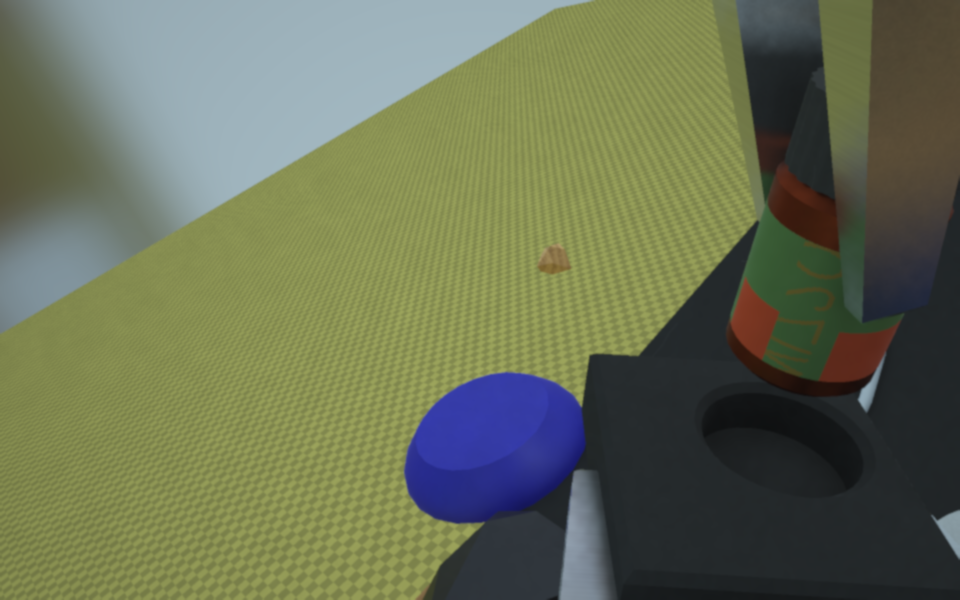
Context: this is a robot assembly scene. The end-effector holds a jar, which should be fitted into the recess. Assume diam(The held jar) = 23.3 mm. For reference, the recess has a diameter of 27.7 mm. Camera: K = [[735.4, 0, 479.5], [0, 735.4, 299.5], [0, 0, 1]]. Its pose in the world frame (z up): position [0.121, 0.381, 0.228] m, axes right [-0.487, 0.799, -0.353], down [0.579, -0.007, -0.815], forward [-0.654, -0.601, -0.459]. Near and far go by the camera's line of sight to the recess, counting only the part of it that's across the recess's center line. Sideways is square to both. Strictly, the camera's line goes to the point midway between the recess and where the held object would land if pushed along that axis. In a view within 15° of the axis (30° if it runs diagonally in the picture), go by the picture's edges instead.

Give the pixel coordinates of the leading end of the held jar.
(794, 356)
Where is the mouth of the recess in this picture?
(782, 434)
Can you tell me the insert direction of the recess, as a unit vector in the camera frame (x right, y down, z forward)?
[-0.04, 0.86, 0.51]
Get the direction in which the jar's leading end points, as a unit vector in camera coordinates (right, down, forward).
[-0.05, 0.81, 0.59]
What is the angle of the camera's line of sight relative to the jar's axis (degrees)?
55°
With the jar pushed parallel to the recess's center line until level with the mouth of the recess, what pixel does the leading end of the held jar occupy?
(769, 435)
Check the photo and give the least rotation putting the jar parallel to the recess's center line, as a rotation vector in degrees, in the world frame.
[3, -4, 2]
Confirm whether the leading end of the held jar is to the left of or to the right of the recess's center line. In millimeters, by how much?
Left, 2 mm
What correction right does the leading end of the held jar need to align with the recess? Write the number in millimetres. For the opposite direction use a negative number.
2
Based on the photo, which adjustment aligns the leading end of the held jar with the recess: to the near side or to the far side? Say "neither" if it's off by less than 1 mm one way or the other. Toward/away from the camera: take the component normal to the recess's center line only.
Far side
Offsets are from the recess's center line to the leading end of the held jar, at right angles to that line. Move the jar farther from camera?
Yes
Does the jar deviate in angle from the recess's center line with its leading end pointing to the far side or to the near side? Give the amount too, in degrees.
Far side, 4°
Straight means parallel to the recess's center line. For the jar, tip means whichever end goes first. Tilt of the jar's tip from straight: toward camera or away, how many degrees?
Away, 4°
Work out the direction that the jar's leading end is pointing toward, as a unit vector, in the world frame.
[0.11, -0.40, -0.91]
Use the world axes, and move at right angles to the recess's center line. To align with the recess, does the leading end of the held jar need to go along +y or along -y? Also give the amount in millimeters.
+y, 2 mm
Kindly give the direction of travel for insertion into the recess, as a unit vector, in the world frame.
[0.18, -0.35, -0.92]
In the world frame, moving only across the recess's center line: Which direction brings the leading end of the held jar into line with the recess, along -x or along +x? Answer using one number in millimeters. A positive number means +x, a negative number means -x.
-2
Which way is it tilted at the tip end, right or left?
left
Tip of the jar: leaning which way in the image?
Left
